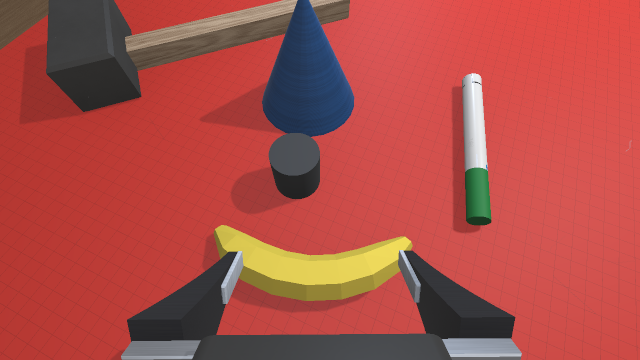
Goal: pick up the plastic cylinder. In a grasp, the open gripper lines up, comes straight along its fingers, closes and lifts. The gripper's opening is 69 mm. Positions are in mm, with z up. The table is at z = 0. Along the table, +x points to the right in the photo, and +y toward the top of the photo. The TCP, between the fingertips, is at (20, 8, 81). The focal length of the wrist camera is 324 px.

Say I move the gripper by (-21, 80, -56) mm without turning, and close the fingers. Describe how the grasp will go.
It's held firmly, and lifts cleanly.

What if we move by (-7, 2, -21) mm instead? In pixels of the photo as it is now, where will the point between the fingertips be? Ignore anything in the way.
(307, 265)

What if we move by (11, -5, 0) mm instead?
(345, 269)

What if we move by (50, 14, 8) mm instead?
(433, 222)

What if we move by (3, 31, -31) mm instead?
(326, 219)

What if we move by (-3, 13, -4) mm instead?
(315, 234)

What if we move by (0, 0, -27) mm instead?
(320, 272)

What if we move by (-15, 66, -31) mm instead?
(297, 167)
